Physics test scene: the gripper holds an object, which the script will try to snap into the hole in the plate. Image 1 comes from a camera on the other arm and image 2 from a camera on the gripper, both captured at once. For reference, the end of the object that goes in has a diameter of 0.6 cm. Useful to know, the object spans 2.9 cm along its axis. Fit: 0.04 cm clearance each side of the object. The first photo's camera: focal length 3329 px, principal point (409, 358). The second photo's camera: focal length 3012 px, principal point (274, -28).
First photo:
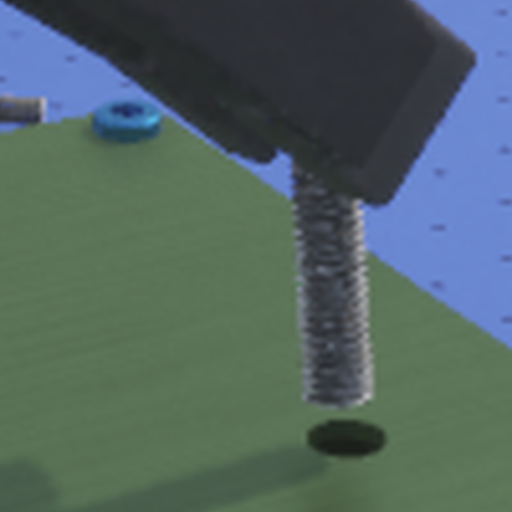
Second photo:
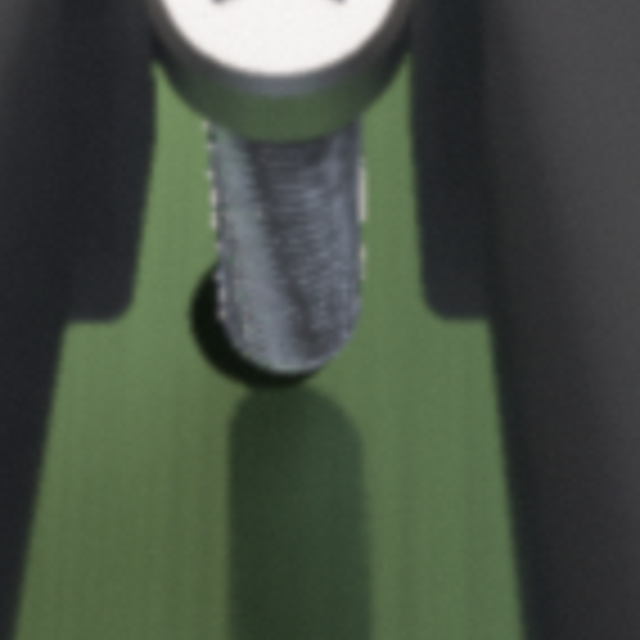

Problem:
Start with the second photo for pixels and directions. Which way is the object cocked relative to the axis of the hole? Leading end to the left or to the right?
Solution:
right
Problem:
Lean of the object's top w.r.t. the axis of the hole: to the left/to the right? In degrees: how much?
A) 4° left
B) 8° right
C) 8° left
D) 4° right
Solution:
C
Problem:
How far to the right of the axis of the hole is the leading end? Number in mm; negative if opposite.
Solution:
+1
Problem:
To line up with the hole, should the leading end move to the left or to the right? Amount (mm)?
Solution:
1 mm left
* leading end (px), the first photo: (337, 398)
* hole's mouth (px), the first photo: (346, 438)
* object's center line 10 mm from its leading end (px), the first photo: (331, 282)
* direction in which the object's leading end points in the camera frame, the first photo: [0.05, 0.94, 0.33]
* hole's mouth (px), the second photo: (264, 318)
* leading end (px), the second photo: (292, 309)
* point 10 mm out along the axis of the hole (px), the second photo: (295, 223)
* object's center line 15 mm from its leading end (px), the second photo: (285, 152)
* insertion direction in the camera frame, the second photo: [-0.13, 0.49, 0.86]
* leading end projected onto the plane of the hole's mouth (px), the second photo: (278, 349)
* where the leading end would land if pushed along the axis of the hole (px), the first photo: (336, 445)
